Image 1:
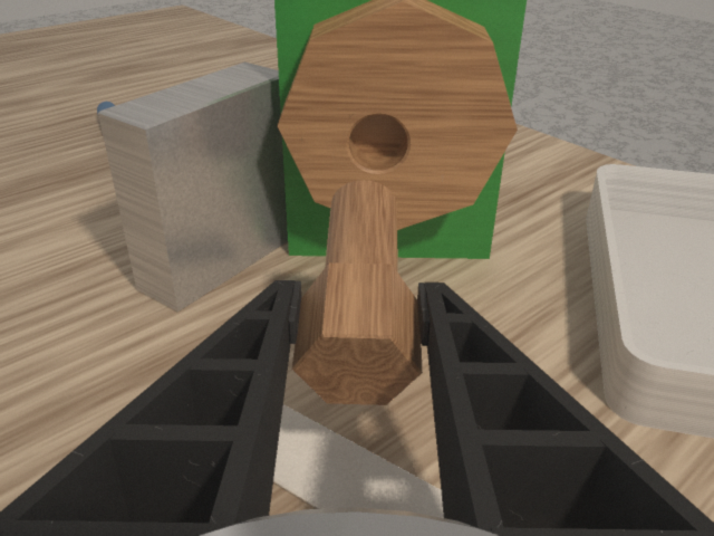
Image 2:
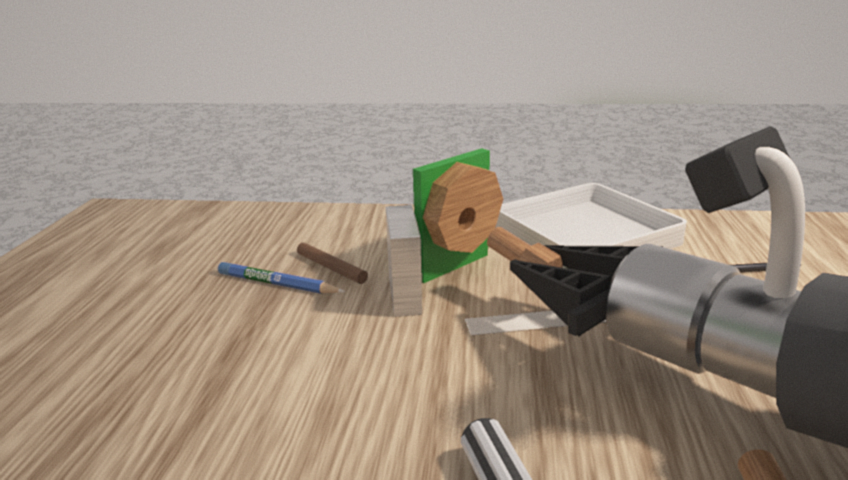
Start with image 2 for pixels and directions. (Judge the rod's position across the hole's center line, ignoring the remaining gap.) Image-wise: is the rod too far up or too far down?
Too far down

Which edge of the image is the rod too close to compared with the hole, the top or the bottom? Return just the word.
bottom

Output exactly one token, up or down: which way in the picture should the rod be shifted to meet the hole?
up

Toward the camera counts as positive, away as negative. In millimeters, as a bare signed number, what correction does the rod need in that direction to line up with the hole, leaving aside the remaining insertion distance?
-1.7

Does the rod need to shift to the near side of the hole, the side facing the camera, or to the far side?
far

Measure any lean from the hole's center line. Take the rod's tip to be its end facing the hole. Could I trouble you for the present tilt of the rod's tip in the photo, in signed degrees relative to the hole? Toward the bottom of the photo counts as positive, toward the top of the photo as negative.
-9°

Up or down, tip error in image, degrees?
Up 9°

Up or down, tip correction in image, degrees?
Down 9°

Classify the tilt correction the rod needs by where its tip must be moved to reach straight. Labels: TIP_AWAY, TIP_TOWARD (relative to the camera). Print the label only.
TIP_AWAY

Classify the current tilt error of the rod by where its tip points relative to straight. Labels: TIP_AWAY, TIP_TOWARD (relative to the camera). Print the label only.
TIP_TOWARD

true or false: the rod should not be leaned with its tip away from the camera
false
